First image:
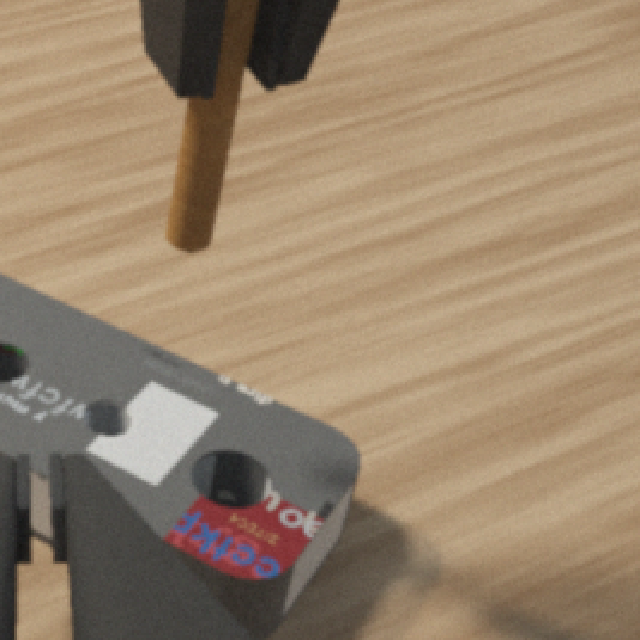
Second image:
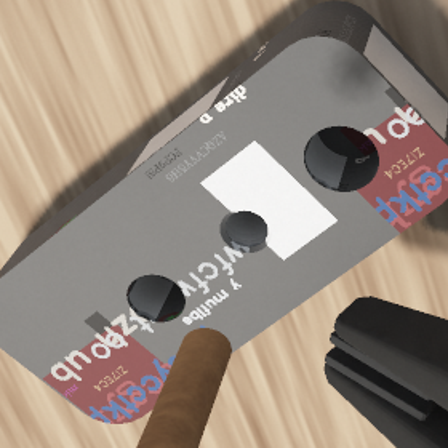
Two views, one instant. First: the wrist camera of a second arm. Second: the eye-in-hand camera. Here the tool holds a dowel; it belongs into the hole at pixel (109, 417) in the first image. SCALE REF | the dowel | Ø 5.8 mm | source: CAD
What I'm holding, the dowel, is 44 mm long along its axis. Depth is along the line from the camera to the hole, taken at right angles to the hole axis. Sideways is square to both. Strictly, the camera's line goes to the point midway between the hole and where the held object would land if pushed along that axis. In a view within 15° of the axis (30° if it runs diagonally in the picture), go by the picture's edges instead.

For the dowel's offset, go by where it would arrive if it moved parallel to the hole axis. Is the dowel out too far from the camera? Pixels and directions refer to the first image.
No
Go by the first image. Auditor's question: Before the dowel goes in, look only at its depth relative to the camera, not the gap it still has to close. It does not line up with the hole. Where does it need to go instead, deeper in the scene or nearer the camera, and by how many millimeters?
Deeper in the scene, 1.3 mm
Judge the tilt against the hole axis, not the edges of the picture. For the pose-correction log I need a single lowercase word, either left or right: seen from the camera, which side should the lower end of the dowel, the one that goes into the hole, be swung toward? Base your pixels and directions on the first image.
right
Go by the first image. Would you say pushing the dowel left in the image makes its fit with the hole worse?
No
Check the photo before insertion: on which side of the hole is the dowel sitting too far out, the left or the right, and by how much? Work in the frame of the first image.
The right, 7.7 mm
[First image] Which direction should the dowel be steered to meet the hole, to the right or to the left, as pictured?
It should be steered to the left.
